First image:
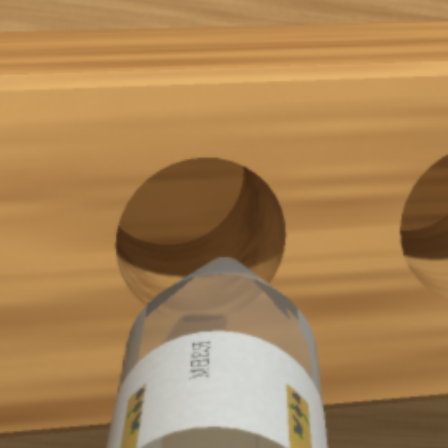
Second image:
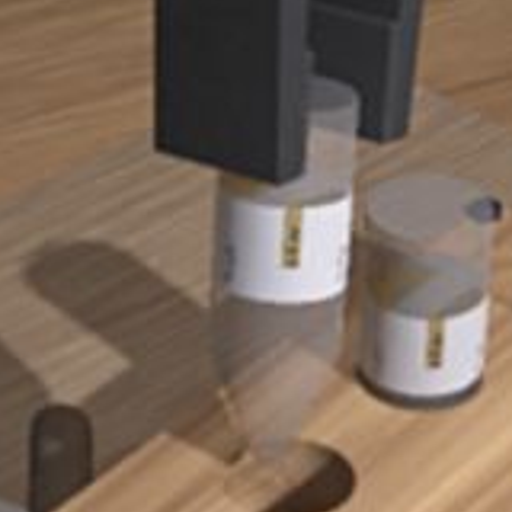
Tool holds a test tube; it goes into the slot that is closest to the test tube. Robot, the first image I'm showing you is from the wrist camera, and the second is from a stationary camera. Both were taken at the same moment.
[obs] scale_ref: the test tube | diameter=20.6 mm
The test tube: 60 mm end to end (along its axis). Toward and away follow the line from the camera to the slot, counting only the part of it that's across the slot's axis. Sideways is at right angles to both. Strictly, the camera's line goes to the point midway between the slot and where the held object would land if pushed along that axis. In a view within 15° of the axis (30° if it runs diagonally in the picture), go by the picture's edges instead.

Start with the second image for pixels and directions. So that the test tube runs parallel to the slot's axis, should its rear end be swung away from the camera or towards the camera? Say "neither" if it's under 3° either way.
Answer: Towards
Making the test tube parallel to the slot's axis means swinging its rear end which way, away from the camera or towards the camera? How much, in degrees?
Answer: 13° towards
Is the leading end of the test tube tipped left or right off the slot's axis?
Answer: Left
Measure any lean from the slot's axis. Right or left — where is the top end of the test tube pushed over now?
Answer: It is pushed over to the right.
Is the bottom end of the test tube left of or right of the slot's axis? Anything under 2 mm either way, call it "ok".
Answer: Left
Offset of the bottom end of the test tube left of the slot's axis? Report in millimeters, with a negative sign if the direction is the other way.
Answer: 3.6
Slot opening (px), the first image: [201, 240]
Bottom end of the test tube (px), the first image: [224, 276]
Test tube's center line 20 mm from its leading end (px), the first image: [221, 369]
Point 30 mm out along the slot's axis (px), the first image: [251, 348]
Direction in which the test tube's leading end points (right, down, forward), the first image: [0.01, -0.26, 0.96]
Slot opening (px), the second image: [289, 478]
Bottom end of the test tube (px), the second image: [266, 454]
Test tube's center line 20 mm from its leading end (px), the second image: [274, 336]
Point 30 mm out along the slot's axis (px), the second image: [293, 321]
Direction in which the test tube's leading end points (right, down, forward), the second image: [-0.07, 0.94, 0.34]
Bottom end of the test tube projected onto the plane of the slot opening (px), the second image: [266, 477]
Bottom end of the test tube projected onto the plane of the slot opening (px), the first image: [218, 262]
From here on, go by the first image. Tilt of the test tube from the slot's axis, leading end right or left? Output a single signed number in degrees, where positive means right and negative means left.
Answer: 13
